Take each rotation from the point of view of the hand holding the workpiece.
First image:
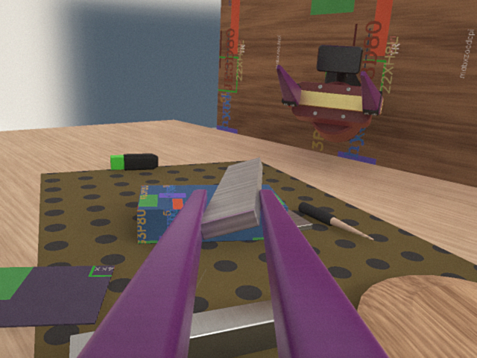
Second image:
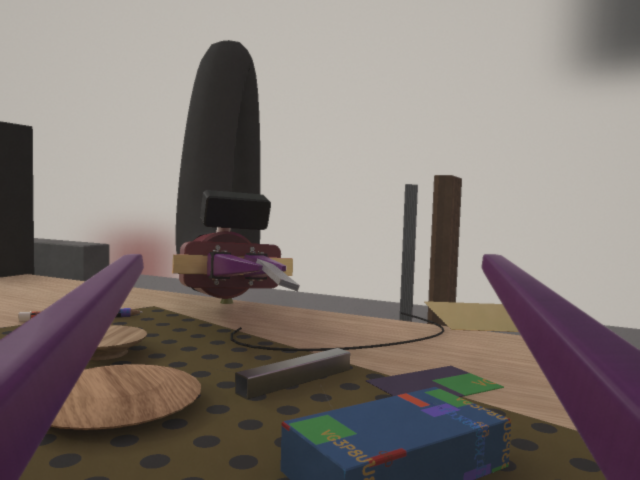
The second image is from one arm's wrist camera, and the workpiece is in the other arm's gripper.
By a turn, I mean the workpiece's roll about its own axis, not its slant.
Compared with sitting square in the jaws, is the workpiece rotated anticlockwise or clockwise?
anticlockwise
